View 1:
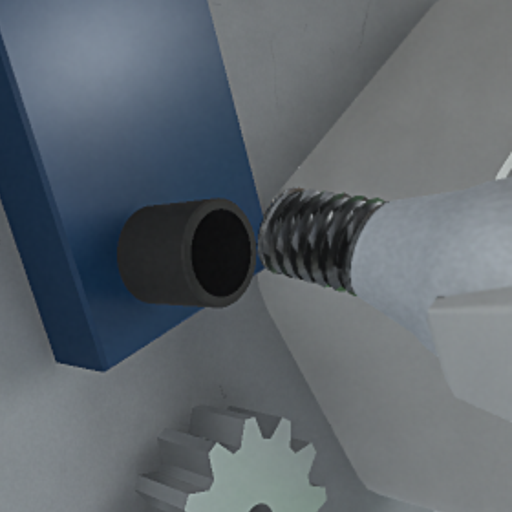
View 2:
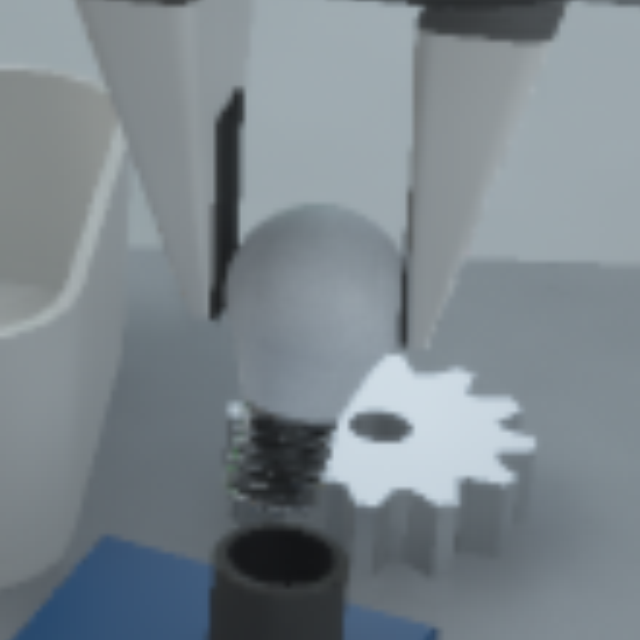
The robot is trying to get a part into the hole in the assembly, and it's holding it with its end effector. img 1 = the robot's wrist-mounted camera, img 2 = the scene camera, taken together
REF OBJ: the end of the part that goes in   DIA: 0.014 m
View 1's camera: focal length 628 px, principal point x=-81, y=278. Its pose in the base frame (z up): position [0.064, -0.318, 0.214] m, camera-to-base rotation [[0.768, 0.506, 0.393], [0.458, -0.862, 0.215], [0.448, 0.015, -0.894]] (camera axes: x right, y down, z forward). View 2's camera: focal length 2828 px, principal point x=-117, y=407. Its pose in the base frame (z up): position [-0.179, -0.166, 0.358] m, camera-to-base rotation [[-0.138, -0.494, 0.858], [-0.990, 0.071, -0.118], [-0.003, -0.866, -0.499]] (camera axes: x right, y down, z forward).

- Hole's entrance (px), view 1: x=222, y=253
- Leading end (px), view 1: x=284, y=230
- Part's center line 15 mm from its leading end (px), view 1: x=389, y=252
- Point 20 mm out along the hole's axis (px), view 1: x=344, y=250
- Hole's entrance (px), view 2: x=281, y=556
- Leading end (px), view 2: x=270, y=497
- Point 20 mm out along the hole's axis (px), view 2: x=291, y=433
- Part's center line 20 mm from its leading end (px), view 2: x=301, y=361
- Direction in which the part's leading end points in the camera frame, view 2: [-0.17, 0.93, 0.32]
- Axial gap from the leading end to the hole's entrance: 11.1 mm
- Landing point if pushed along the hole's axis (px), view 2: x=264, y=564
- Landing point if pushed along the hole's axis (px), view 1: x=221, y=233

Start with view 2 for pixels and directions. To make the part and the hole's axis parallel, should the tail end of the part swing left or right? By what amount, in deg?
8° left

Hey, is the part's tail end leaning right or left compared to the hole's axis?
Right

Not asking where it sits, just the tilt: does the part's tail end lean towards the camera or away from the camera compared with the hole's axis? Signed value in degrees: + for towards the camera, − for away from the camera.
-13

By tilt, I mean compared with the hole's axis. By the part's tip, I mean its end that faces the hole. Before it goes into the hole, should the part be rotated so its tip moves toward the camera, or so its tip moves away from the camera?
It should be rotated so its tip moves away from the camera.

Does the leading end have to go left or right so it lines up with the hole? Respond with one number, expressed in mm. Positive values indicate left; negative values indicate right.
-2.2

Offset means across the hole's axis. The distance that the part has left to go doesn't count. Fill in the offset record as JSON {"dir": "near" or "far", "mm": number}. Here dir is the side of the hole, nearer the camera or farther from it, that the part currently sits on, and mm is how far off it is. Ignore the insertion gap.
{"dir": "near", "mm": 2.5}

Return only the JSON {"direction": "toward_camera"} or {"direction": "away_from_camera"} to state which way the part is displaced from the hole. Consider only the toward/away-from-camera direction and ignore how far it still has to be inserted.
{"direction": "toward_camera"}

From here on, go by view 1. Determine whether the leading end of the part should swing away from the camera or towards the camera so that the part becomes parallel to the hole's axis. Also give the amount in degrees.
2° away

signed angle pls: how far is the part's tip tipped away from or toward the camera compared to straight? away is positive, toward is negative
-2°
